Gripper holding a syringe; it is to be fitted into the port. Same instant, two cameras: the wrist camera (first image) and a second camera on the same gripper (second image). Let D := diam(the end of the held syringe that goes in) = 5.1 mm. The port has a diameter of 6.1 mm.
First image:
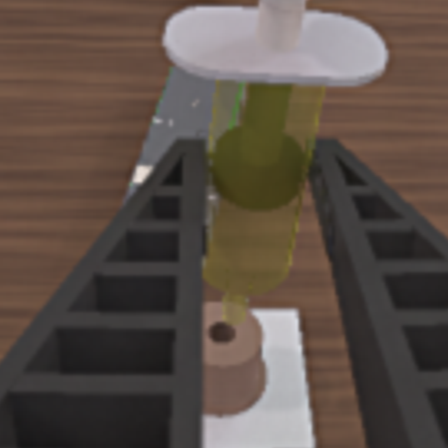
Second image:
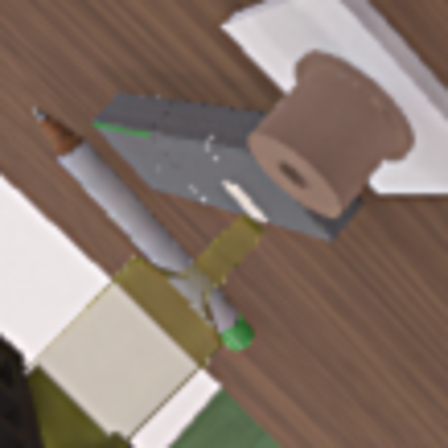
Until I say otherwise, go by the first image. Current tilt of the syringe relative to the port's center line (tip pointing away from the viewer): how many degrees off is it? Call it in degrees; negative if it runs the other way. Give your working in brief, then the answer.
If it were straight, the syringe would be seen about 41° from end-on
It's seen about 42° from end-on
Its back end leans 42 - 41 = 1° away from the viewer, so its tip points toward the viewer
So: -1

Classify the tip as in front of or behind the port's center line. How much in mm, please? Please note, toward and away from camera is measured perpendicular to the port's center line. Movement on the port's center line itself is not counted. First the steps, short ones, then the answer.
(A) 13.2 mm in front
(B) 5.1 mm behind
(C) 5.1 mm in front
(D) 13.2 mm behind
The first image: tip at (233, 317), port at (221, 332)
The second image: tip at (254, 223), port at (294, 175)
Let g be the gap along the axis, d the offset away from the first image's camera, and s the offset to the right in the first image
s ≈ 2.1 mm
In the first image it looks 3.1 mm out along the axis: 0.64 g + 0.77 d - 0.01 s = 3.1
In the second image it looks 8.8 mm out along the axis: 0.95 g + 0.28 d - 0.12 s = 8.8
Solving: g = 11.0 mm, d = -5.1 mm
So: C

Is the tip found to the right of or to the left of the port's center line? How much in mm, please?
Right, 2.1 mm

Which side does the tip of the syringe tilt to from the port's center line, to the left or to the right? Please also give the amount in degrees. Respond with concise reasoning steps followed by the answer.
Tip at (233, 317)
50 mm back along its center line: (266, 110)
If it were straight, that would be at (252, 114)
The difference has a component of 13.0 px to the right
At about 6.2 px/mm, that's 13.0 / 6.2 = 2.1 mm
Its back end leans asin(2.1 / 50) = 2° that way, so its tip points to the left
So: Left, 2 degrees

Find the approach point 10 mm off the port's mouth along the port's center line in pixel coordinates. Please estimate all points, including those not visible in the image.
(224, 300)

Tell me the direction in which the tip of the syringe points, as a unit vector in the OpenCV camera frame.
[-0.08, 0.80, 0.60]

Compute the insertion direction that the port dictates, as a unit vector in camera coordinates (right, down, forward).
[-0.04, 0.78, 0.62]

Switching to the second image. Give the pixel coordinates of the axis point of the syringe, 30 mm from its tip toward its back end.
(104, 377)

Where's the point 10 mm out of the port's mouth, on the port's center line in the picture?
(251, 225)

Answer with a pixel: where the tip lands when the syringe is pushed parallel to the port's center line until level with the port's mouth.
(302, 168)

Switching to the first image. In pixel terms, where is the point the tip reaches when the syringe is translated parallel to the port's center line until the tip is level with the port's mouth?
(229, 352)
